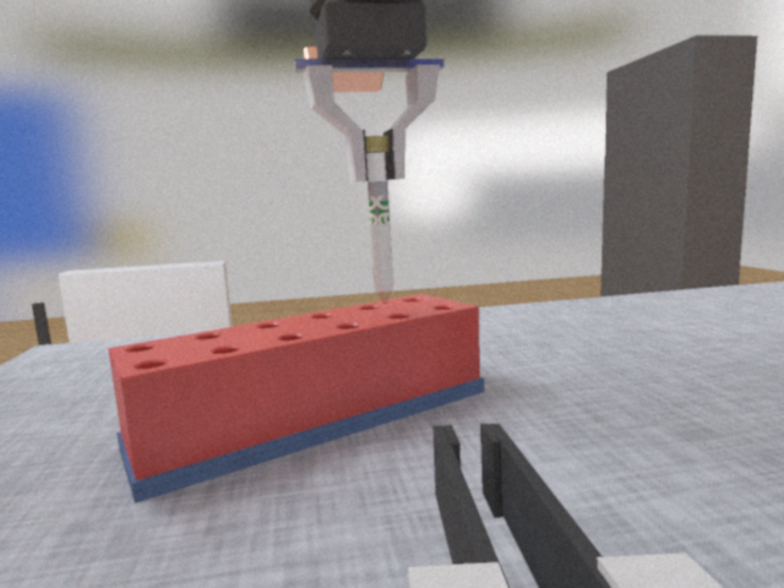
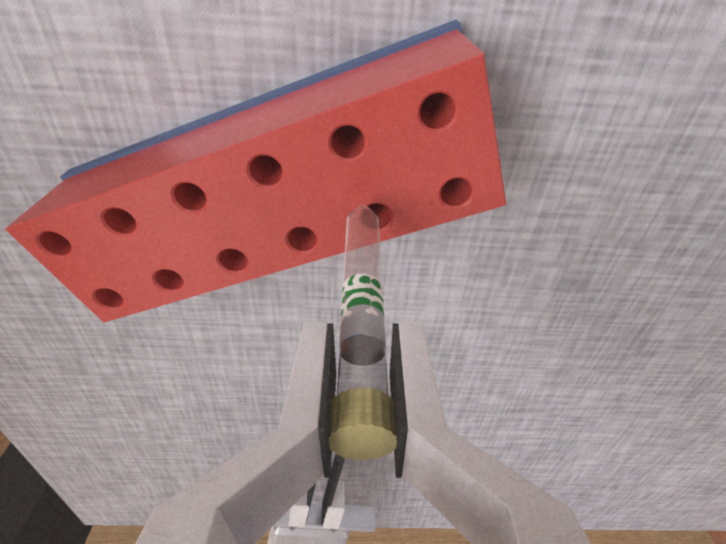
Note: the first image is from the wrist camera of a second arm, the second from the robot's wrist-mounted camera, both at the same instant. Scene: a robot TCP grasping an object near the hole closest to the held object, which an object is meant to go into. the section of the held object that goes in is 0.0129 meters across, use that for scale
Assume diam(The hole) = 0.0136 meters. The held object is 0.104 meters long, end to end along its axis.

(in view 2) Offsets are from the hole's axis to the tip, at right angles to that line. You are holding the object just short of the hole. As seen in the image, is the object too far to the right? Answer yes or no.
No

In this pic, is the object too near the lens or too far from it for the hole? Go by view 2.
Too near

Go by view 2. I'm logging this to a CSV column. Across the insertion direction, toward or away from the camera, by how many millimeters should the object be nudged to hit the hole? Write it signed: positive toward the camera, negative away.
-10

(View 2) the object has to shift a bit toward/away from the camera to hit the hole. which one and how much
away, 10 mm
